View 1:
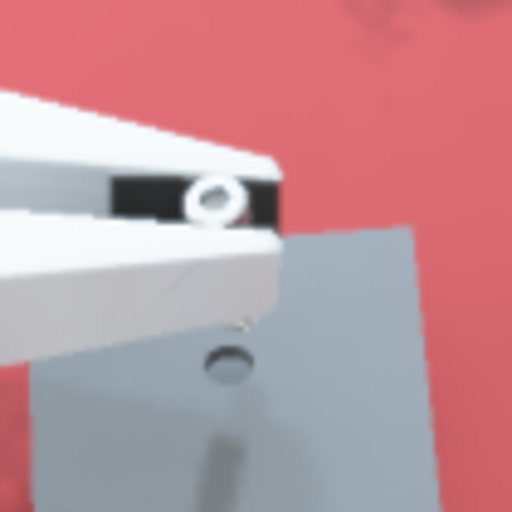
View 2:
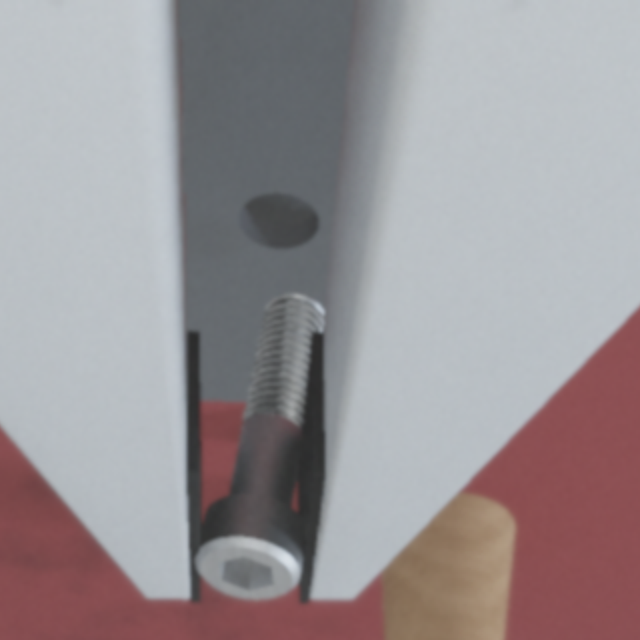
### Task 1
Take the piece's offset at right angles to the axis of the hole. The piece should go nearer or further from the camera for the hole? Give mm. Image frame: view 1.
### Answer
Nearer, 2 mm.
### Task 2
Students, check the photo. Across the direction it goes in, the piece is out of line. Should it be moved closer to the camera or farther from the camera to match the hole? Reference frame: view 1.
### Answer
Closer
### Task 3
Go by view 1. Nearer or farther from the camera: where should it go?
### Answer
nearer
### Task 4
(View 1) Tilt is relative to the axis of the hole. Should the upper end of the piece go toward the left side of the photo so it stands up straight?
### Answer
No
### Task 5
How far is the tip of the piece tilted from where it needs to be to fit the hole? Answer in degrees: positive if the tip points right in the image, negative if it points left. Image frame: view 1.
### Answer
+5°
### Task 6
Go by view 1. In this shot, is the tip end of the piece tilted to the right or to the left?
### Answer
It's tilted to the right.
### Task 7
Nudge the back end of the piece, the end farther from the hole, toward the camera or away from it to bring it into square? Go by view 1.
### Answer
Away from it
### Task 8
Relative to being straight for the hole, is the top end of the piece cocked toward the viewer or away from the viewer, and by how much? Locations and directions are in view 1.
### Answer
Toward the viewer, 4°
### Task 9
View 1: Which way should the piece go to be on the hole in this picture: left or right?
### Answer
left
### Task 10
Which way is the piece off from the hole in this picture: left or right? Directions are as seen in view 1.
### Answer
right
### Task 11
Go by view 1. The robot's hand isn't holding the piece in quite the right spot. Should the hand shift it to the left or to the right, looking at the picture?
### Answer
It should shift it to the left.
